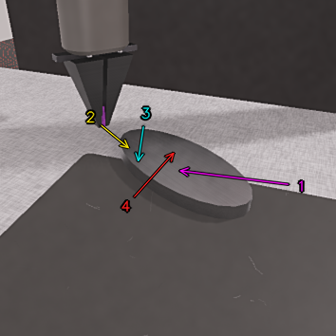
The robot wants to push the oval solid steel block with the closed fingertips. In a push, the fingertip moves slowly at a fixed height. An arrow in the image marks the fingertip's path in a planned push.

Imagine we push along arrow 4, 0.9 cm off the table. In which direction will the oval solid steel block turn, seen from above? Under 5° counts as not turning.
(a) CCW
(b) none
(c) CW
c
